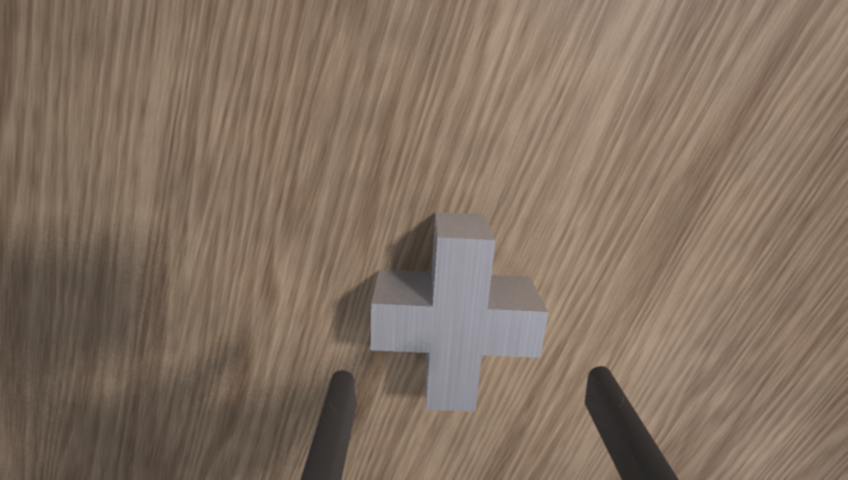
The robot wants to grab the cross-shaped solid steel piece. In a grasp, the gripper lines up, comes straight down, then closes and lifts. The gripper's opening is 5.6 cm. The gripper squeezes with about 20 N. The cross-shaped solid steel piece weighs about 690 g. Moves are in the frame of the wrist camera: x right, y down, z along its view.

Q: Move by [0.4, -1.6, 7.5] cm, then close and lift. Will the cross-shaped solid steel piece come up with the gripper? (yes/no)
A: no

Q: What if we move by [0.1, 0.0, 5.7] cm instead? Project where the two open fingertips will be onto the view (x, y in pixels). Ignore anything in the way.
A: [383, 337] and [532, 335]

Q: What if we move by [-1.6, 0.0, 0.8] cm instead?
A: [302, 378] and [513, 374]

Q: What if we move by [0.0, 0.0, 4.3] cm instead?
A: [374, 346] and [537, 343]

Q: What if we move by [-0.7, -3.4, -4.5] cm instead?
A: [262, 260] and [651, 253]
